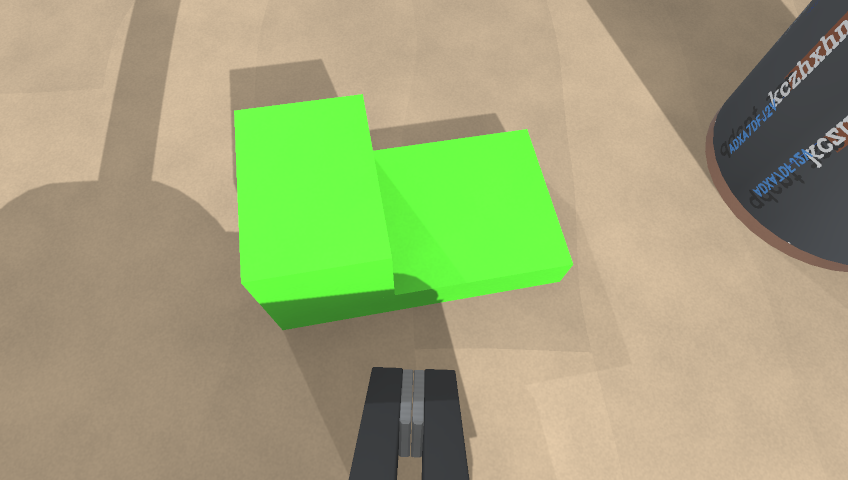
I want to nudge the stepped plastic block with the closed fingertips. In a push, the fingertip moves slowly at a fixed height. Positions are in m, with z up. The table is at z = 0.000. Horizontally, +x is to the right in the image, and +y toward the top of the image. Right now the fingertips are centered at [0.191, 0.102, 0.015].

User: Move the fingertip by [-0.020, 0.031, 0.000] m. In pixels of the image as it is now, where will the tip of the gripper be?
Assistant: [340, 266]

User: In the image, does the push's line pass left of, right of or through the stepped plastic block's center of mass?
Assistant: Left of it

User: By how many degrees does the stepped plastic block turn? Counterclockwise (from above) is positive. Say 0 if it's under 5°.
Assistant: -16
